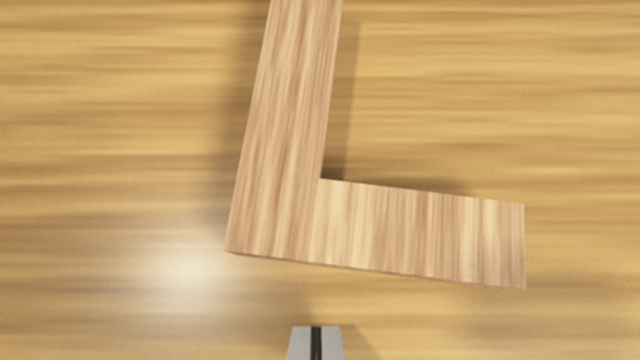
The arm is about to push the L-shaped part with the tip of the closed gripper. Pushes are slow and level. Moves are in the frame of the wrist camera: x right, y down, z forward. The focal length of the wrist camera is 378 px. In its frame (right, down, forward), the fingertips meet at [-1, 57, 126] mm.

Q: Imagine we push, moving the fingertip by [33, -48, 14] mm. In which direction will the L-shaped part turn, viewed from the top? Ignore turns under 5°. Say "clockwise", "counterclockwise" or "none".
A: counterclockwise
